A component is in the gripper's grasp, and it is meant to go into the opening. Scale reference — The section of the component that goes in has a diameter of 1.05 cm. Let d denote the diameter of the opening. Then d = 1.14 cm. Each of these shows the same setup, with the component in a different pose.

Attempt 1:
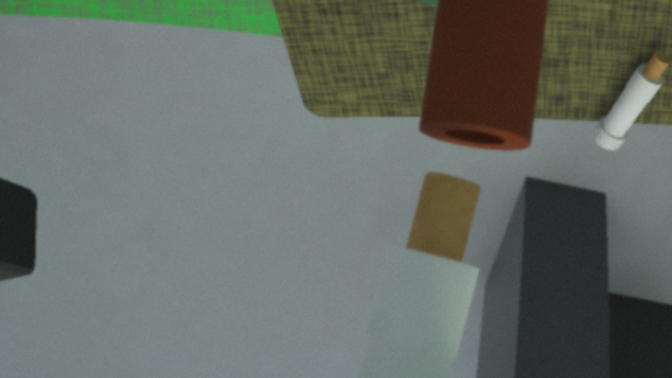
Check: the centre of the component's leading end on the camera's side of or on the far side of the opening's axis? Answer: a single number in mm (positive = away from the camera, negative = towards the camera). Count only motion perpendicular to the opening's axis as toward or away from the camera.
-1.5

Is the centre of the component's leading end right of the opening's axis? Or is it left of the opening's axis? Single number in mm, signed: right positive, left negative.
-2.8

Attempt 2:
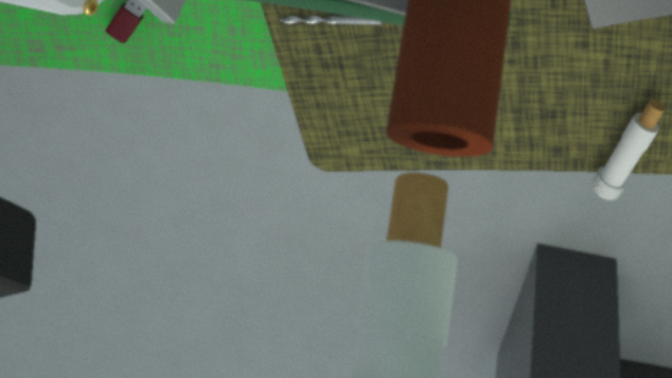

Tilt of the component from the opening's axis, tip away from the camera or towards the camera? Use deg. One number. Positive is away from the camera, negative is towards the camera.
6

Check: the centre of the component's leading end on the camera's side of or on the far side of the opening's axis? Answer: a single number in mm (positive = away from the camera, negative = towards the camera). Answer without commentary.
1.6

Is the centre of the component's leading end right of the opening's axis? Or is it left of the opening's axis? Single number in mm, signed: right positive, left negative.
-2.1

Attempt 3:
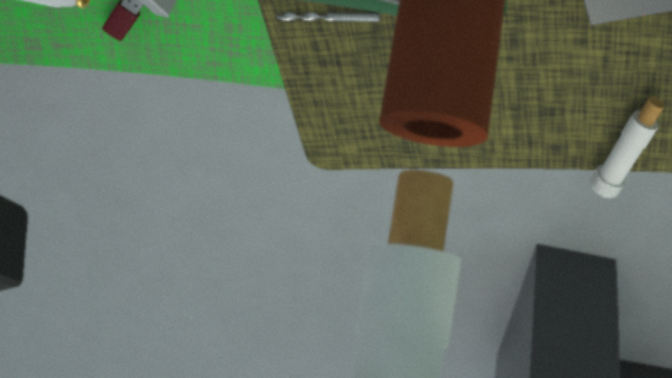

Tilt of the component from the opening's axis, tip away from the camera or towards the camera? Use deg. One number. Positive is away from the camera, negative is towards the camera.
0

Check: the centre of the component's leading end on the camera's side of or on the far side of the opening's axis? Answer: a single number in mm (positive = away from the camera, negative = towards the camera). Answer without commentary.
0.0

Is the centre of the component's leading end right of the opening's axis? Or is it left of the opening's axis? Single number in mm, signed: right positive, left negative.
0.0

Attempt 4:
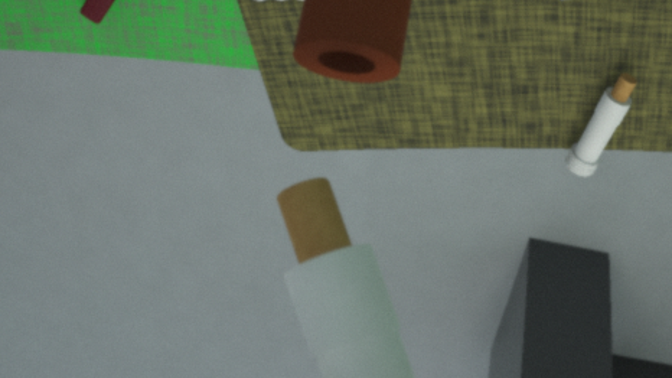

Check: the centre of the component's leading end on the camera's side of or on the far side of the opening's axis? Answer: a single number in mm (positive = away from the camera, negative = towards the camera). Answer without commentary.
2.1

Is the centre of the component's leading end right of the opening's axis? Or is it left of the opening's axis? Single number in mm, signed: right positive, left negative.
-4.0

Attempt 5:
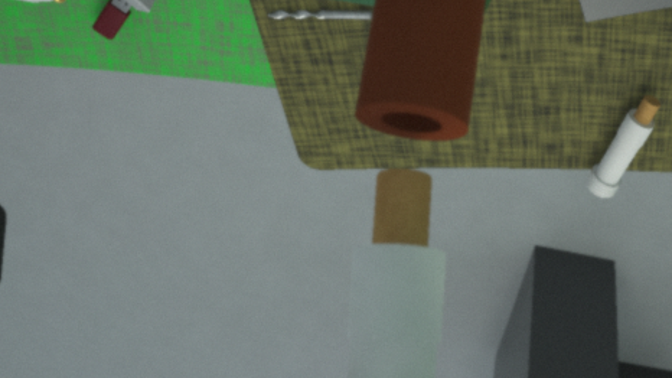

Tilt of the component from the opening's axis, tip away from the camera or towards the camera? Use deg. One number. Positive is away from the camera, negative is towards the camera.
1

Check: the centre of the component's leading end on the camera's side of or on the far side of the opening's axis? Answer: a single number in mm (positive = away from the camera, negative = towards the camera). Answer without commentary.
6.3

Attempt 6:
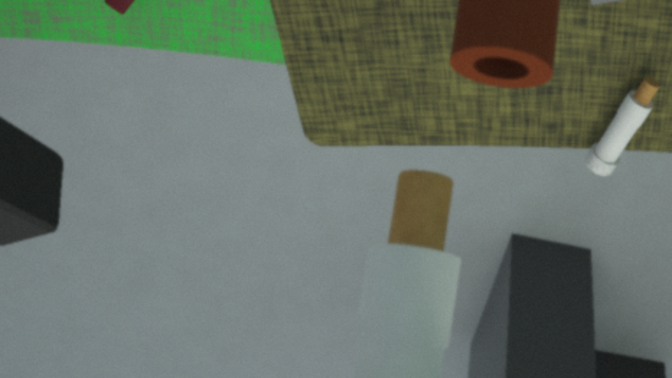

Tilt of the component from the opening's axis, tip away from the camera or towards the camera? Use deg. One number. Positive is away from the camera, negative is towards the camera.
0

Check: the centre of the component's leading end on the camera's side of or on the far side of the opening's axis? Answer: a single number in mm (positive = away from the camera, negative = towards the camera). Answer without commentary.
-4.7

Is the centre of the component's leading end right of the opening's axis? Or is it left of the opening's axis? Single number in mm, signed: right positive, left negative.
-11.5

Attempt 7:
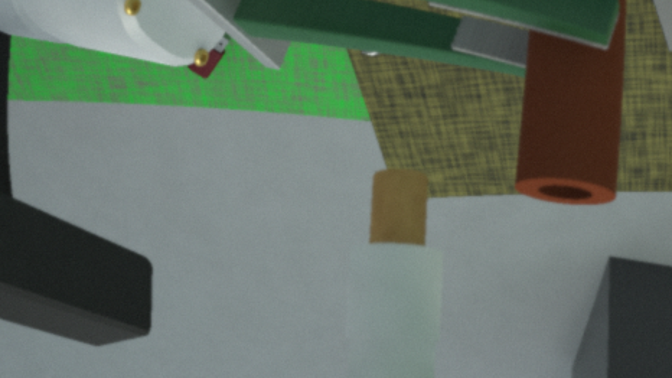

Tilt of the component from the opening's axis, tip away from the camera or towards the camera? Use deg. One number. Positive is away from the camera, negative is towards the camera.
1

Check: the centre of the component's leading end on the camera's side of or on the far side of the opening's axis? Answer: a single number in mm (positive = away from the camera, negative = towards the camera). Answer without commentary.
-11.7

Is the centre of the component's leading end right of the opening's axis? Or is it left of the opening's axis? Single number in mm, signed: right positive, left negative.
-32.5

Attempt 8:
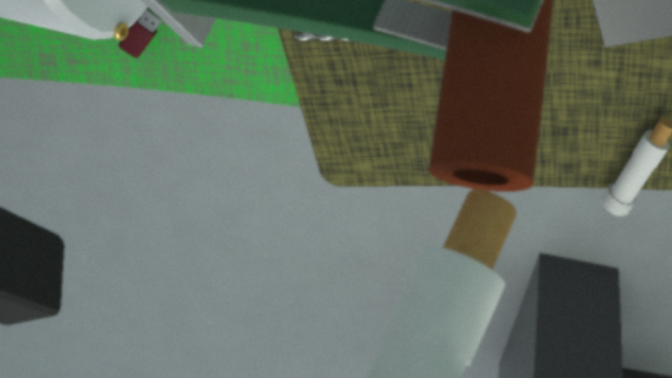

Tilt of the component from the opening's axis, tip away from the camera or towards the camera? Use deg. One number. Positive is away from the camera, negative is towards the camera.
8

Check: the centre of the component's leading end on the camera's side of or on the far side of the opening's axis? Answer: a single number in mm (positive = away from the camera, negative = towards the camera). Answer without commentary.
-1.2

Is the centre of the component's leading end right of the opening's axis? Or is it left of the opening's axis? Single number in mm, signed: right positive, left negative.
3.0
